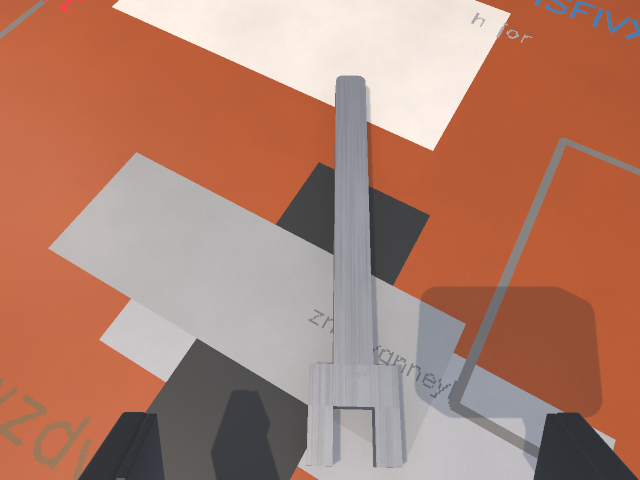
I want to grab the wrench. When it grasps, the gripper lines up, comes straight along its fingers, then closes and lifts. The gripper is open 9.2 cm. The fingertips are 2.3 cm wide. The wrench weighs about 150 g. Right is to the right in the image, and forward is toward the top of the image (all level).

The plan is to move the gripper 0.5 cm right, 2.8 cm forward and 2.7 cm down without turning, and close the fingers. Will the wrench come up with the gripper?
No.
